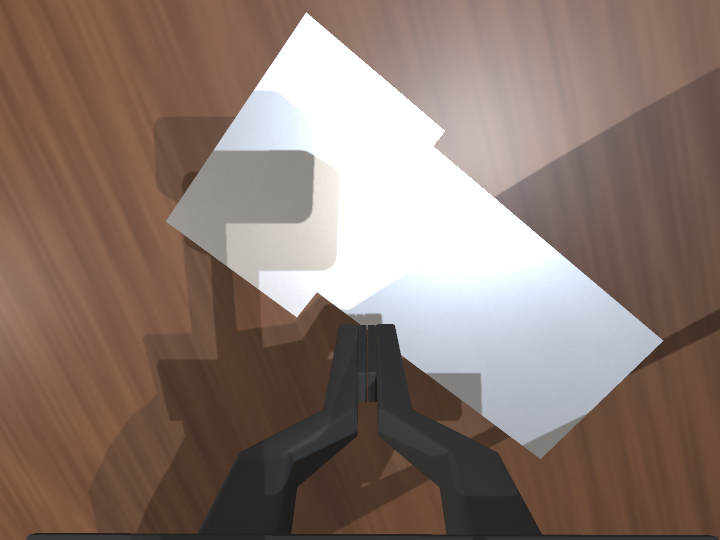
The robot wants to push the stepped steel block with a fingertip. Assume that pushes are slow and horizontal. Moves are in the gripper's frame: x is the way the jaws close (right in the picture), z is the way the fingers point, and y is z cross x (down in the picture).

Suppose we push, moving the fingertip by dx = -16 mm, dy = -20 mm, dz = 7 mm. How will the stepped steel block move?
It slides, and turns clockwise by about 10° (seen from above).

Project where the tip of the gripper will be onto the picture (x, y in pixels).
[307, 262]

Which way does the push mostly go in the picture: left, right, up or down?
up
